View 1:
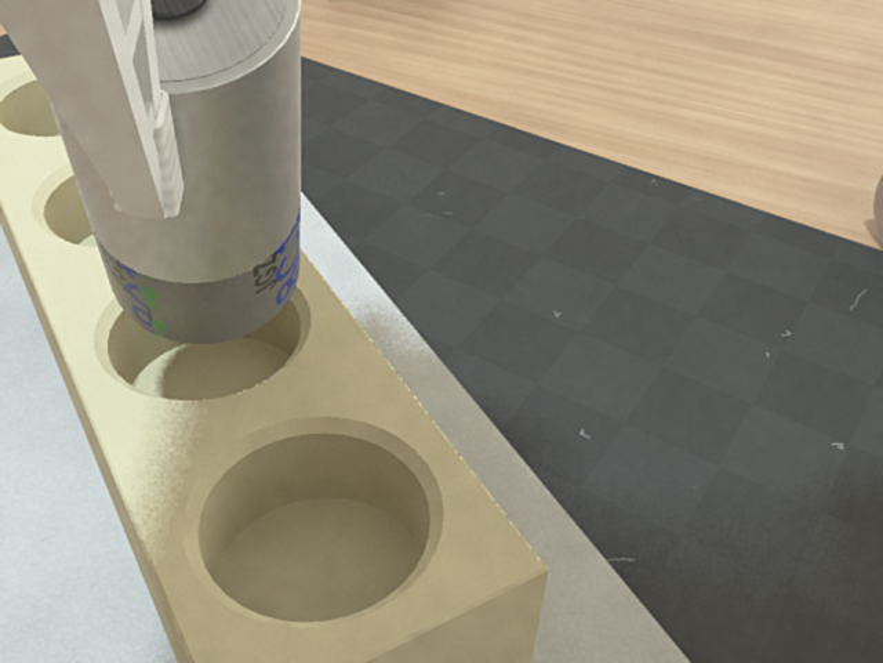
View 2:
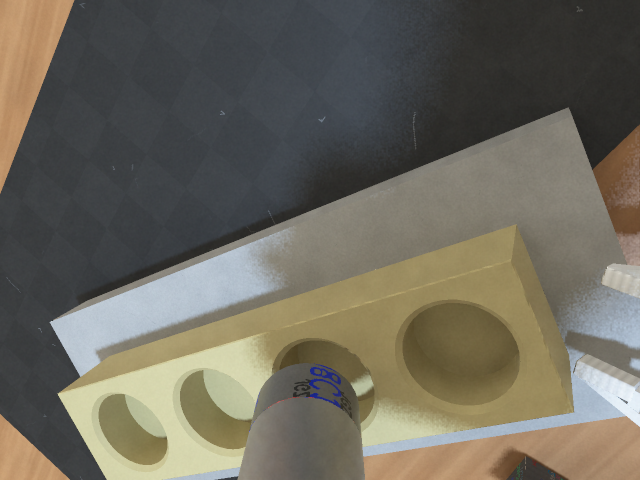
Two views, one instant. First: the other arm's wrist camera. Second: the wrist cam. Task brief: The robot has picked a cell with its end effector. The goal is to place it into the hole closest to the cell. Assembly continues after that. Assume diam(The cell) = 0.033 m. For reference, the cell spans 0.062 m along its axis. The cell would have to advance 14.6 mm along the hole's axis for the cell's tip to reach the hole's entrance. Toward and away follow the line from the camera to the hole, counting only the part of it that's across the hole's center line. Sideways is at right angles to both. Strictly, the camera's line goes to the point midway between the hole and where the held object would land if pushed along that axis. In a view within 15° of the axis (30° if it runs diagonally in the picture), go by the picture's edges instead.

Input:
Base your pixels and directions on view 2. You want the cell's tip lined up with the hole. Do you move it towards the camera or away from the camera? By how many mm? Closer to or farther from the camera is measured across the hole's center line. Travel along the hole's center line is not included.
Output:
away, 2 mm
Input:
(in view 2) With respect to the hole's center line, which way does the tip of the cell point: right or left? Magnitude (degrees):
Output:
left, 15°
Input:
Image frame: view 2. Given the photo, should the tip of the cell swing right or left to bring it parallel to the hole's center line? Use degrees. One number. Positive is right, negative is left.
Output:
15
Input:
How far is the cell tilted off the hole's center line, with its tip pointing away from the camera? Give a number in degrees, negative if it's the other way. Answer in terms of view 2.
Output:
13
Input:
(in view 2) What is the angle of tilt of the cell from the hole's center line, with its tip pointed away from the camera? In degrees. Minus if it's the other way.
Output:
13
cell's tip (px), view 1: (205, 262)
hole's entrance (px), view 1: (204, 324)
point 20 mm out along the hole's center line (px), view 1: (188, 237)
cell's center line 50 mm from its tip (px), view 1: (173, 54)
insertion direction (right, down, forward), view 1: [-0.03, 0.74, 0.67]
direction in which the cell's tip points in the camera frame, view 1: [-0.12, 0.48, 0.87]
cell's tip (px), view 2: (307, 409)
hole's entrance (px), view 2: (323, 389)
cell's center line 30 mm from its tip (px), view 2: (302, 472)
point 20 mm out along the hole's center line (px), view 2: (300, 425)
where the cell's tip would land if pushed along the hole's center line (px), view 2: (323, 383)
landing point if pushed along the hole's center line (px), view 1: (216, 324)
